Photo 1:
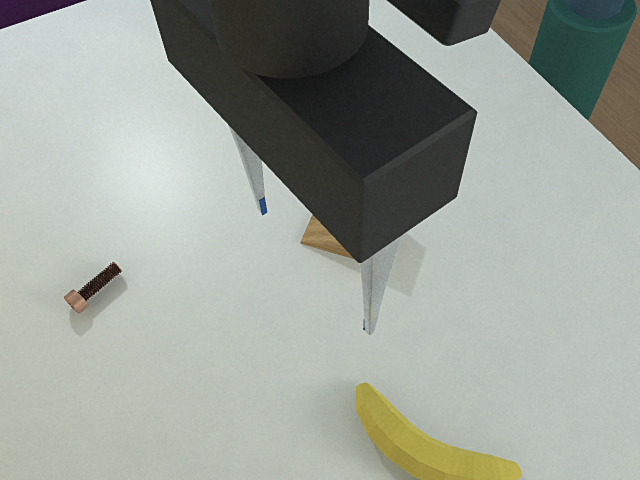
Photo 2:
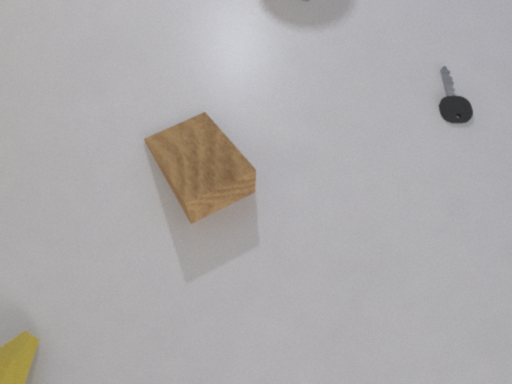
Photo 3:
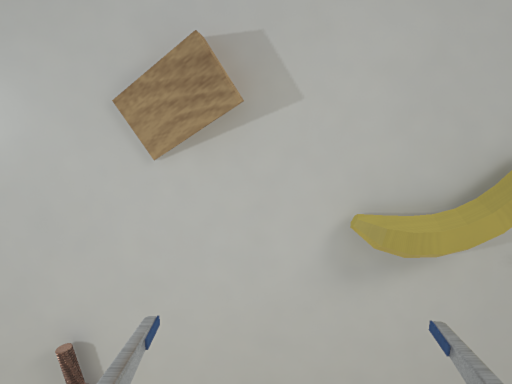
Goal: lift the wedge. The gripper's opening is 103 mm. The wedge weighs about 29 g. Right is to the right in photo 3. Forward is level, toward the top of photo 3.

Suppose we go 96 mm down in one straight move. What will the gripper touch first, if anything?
Nothing
